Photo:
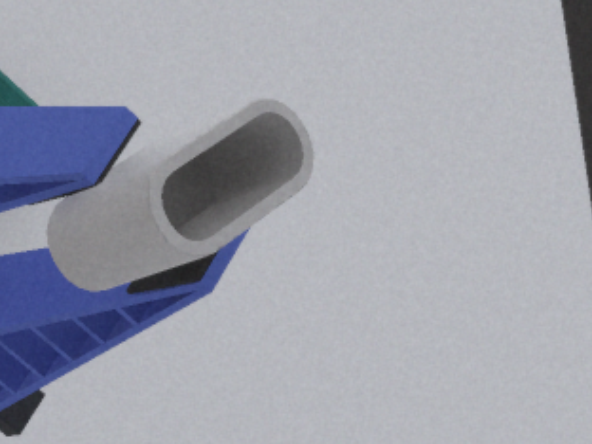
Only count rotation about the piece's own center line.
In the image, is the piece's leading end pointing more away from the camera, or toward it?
toward
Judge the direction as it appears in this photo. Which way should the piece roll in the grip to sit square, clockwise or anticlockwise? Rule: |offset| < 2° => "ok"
anticlockwise
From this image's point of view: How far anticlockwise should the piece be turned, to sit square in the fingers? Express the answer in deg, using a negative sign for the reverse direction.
22
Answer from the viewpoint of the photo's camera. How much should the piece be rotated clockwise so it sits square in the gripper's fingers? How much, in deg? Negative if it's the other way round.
-22
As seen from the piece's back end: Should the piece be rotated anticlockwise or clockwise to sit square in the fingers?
clockwise
